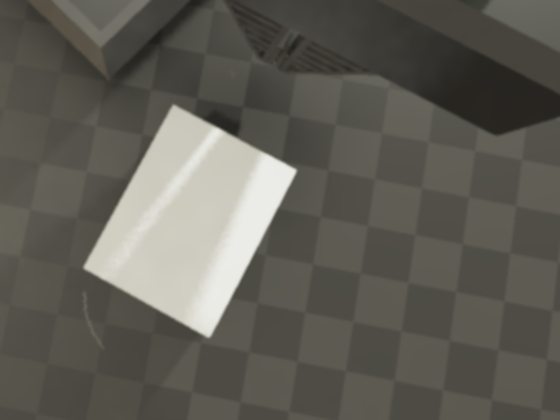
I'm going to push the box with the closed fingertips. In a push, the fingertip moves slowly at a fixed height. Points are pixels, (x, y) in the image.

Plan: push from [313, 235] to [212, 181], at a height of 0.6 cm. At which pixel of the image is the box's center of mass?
[188, 219]

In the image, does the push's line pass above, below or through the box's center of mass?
Above it

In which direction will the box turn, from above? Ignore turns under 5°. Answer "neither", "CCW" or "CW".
CCW
